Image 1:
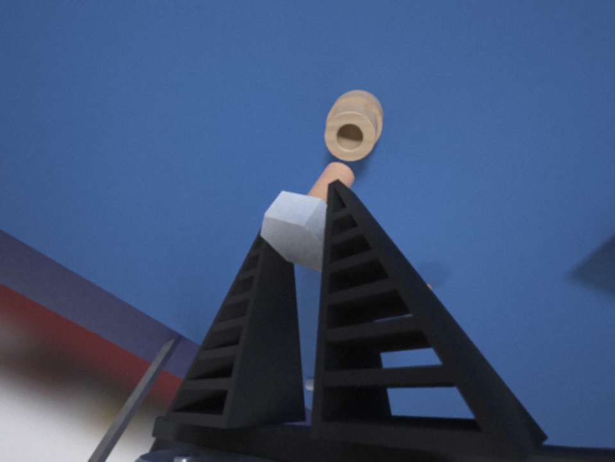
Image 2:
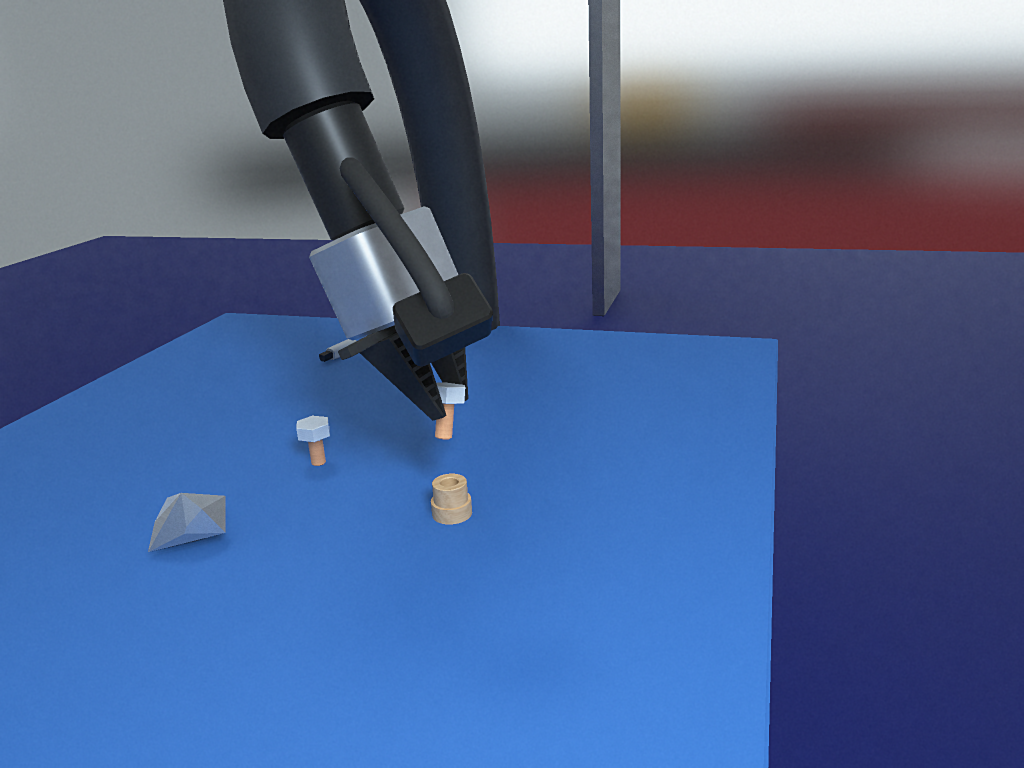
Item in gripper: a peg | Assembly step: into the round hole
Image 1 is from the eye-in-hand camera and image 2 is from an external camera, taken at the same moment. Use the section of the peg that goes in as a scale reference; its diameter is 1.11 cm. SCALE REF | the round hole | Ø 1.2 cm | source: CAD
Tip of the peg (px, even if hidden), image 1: [340, 173]
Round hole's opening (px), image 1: [349, 138]
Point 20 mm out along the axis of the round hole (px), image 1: [342, 158]
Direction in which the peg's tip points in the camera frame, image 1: [0.46, -0.73, 0.50]
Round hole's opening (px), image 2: [449, 481]
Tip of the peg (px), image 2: [443, 438]
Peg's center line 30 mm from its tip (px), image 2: [446, 392]
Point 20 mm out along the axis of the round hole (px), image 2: [446, 454]
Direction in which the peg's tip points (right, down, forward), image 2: [-0.08, 0.99, 0.11]
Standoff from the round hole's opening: 33.0 mm
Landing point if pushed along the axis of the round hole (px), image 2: [447, 482]
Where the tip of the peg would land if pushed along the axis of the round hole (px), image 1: [352, 136]
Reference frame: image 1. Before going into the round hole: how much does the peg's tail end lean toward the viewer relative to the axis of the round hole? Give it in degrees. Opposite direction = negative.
-15
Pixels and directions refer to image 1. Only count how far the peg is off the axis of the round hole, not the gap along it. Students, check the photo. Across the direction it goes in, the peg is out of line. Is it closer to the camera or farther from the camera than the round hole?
Closer
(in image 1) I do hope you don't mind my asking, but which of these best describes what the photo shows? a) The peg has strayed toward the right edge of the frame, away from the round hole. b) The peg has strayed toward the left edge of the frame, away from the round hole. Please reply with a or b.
a
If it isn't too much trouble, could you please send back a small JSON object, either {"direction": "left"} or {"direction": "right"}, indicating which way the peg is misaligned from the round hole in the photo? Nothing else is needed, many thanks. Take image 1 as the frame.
{"direction": "right"}
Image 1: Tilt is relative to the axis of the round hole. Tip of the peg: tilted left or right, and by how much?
Right by 11°
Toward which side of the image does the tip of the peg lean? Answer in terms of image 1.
Right
